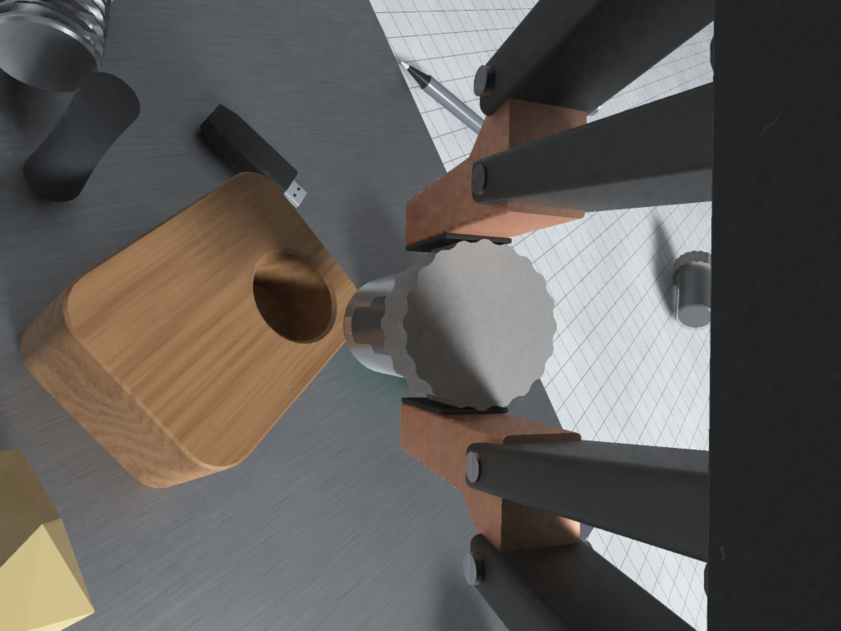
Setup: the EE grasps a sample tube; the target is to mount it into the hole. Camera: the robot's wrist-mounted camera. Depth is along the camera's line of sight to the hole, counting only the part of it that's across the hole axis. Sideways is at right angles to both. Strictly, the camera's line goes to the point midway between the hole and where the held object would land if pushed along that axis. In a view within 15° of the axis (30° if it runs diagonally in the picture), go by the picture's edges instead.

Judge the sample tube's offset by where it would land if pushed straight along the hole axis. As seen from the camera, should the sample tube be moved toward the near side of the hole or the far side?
near
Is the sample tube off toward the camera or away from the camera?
away from the camera
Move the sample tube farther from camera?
No
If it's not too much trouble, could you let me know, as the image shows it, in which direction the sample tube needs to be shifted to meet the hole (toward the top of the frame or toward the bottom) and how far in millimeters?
Toward the top of the frame, 18.6 mm
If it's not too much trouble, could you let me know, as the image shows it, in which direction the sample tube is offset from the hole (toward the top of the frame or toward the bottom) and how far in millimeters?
Toward the bottom of the frame, 18.6 mm
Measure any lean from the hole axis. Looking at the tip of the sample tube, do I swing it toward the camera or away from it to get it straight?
Toward
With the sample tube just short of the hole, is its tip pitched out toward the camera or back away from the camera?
Back away from the camera
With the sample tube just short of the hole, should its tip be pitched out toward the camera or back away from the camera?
Out toward the camera
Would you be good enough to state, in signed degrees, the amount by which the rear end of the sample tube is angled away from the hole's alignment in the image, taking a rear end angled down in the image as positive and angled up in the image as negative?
+5.2°
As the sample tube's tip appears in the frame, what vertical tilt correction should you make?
Tip tilted down
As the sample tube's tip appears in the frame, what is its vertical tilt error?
Tip tilted up
